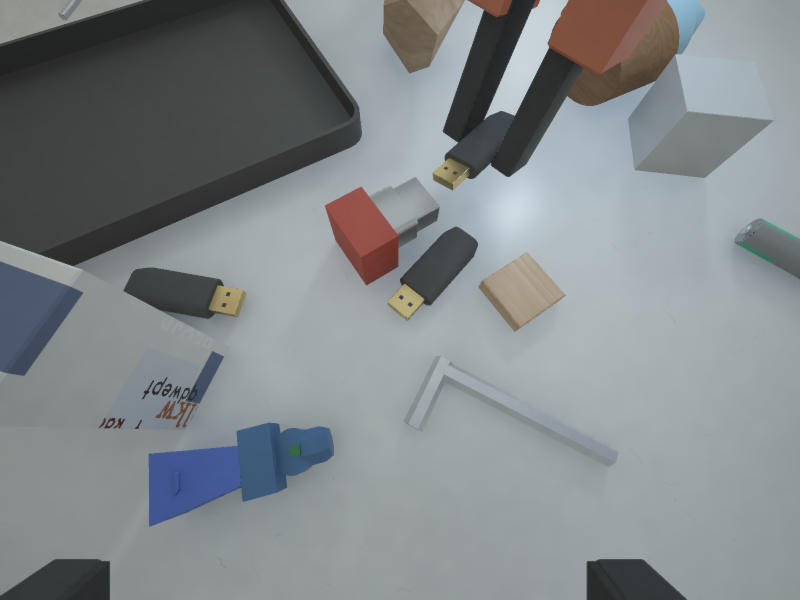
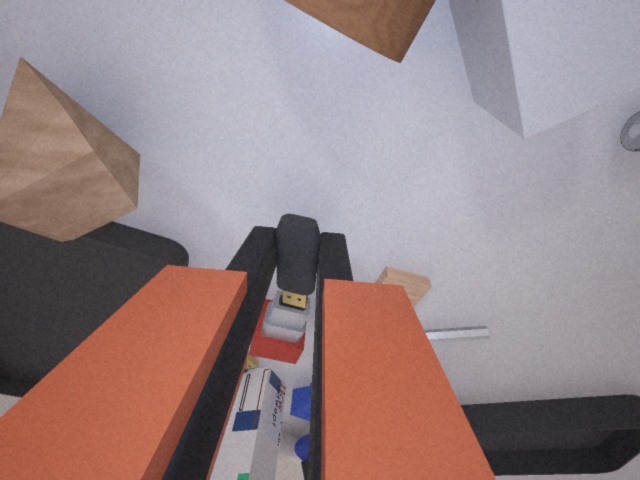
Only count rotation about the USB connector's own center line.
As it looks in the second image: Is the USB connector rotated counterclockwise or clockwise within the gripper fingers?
clockwise
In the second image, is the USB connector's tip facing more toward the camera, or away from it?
away
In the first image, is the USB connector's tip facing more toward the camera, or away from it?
toward
